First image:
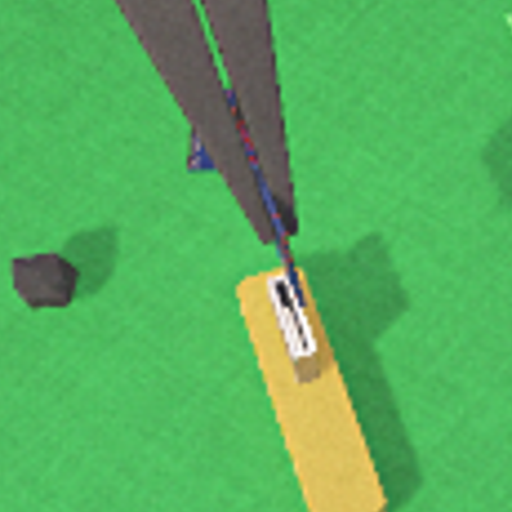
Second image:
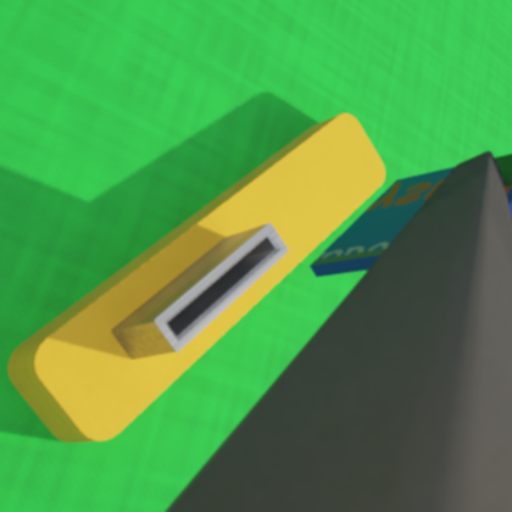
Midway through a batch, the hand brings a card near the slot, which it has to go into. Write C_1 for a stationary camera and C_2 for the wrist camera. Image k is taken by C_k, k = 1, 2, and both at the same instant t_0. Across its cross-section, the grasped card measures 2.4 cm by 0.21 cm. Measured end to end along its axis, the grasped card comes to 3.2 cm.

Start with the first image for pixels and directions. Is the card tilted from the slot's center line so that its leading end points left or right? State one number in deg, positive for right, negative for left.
4
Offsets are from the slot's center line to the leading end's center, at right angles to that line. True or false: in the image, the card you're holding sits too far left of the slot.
False
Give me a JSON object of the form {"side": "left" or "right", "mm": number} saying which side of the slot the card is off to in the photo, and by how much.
{"side": "right", "mm": 2}
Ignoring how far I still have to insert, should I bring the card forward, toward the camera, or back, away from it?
I should bring it back.
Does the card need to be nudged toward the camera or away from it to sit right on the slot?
Away from it
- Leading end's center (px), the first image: (290, 275)
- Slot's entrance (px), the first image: (291, 315)
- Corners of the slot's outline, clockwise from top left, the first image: (274, 282), (284, 280), (308, 347), (298, 350)
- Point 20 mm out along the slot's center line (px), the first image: (283, 272)
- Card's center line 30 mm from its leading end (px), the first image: (270, 206)
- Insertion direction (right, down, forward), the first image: [-0.03, 0.60, 0.80]
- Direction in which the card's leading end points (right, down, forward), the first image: [0.04, 0.60, 0.80]
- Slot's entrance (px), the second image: (227, 282)
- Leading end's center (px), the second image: (358, 225)
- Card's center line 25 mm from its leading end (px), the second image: (483, 201)
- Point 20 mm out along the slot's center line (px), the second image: (301, 263)
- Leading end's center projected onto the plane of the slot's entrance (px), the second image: (252, 255)
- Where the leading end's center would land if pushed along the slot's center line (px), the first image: (300, 334)
